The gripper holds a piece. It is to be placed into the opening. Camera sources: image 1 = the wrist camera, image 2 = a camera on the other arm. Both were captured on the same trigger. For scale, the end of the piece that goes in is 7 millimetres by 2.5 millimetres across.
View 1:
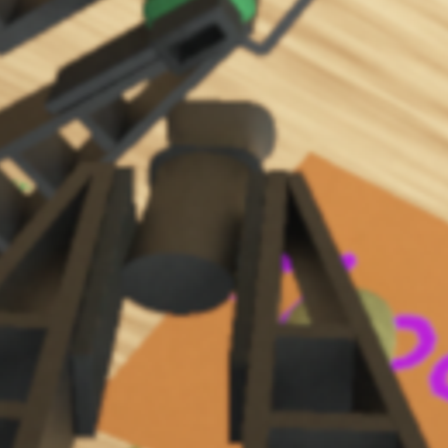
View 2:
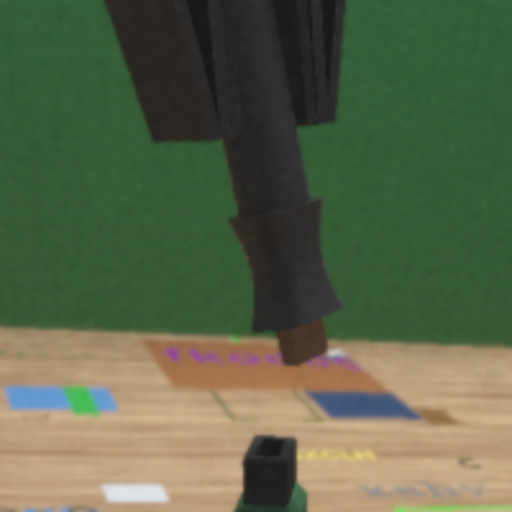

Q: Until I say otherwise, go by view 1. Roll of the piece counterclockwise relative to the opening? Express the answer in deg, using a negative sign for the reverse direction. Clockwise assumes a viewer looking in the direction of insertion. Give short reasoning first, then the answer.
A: Across its leading end, its midline runs from [196, 114] to [255, 116]
Matched to the opening, that would run from [201, 128] to [250, 101]
So it's rolled about 32° clockwise
Answer: -32
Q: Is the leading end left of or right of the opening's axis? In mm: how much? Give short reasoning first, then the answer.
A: Leading end at [225, 115], opening at [196, 43]
Gap along the axis ≈ 11.5 mm
Pushed straight in, it lands at [226, 64]
Its miss has a component of 30.8 px right
Scale that way ≈ 8.07 px/mm
Offset = 30.8 / 8.07 = 3.8 mm
Answer: Right, 3.8 mm
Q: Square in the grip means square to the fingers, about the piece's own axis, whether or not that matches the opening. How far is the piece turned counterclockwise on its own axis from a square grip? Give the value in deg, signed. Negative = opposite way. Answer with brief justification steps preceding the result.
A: Across its leading end, its midline runs from [196, 114] to [255, 116]
Square in the fingers, that would run from [196, 113] to [255, 116]
So it's rolled about 1° counterclockwise
Answer: 1
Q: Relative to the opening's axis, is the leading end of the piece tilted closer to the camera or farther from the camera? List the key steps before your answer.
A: Leading end at [225, 115]
30 mm back along its center line: [192, 227]
If it were straight, that would be at [222, 273]
The difference has a component of 41.2 px closer to the camera
At about 7.59 px/mm, that's 41.2 / 7.59 = 5.4 mm
Its rear end leans asin(5.4 / 30) = 10° that way, so its leading end points farther from the camera
Answer: Farther
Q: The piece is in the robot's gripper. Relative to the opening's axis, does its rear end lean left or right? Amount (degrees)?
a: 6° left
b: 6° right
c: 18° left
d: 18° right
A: a
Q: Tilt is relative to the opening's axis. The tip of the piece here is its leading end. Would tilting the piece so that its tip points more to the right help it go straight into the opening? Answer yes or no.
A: no
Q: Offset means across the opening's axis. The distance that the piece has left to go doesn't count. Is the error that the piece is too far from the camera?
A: Yes
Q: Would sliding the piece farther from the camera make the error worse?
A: Yes
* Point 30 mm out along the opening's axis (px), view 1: [189, 186]
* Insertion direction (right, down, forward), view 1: [-0.05, -0.60, 0.80]
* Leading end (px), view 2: [306, 358]
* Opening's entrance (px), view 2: [270, 446]
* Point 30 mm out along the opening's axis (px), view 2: [268, 208]
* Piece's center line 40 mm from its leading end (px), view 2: [235, 17]
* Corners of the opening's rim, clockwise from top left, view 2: [263, 437], [284, 438], [277, 456], [255, 455]
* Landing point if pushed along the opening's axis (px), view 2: [305, 445]
